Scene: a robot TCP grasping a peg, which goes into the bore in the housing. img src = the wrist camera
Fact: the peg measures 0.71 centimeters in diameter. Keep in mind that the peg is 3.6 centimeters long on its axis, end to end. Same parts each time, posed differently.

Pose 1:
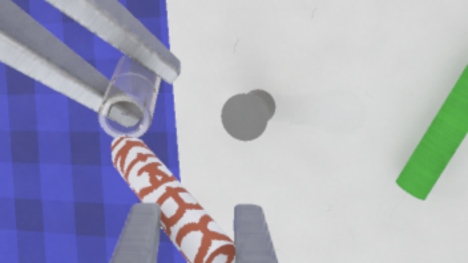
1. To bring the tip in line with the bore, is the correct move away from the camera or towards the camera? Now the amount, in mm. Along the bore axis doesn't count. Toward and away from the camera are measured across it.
towards, 2.6 mm

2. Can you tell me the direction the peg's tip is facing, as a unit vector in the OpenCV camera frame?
[-0.54, -0.35, 0.77]

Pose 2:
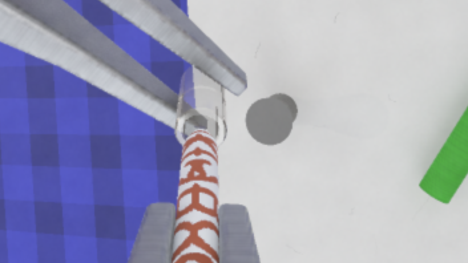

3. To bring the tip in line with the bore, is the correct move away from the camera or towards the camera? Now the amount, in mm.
away, 0.1 mm

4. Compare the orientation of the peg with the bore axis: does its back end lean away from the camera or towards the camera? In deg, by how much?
0°

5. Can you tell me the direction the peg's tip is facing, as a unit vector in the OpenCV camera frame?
[0.01, -0.37, 0.93]

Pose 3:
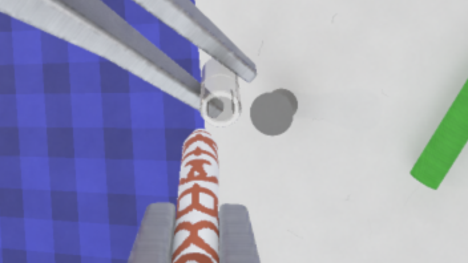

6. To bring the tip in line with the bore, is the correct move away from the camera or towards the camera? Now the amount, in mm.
away, 9.9 mm

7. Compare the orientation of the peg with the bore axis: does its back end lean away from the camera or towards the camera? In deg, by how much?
0°

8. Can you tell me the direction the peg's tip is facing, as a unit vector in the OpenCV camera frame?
[0.01, -0.37, 0.93]

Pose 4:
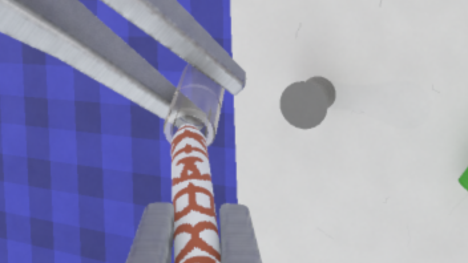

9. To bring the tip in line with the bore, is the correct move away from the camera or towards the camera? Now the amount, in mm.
away, 1.3 mm

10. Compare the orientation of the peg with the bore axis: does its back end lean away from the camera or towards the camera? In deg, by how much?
towards, 3°

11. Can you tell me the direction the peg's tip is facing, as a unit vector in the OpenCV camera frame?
[-0.08, -0.42, 0.90]

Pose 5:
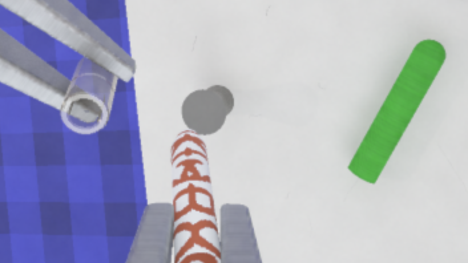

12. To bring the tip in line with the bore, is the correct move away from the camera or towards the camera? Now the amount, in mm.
away, 5.3 mm

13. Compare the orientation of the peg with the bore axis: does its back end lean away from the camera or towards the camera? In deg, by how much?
0°

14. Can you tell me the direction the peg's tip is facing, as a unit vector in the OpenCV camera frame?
[-0.09, -0.37, 0.92]

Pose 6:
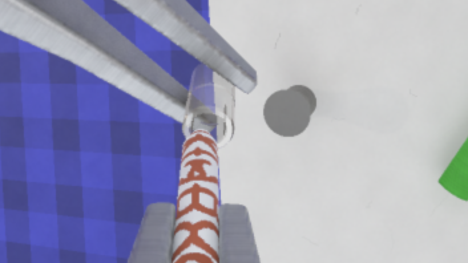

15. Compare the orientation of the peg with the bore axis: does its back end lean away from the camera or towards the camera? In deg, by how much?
towards, 2°

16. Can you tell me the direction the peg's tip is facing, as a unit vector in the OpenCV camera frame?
[0.01, -0.37, 0.93]

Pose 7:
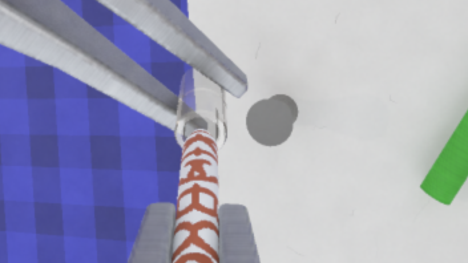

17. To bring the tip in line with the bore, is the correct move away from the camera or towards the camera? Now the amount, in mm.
0.0 mm

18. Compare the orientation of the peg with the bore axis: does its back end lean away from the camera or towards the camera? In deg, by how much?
0°

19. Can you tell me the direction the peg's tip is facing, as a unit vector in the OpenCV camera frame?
[0.01, -0.37, 0.93]

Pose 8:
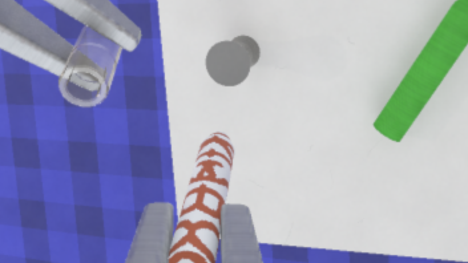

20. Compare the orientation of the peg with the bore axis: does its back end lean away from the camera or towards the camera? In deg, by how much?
towards, 6°

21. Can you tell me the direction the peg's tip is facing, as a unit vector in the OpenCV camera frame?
[0.14, -0.35, 0.92]
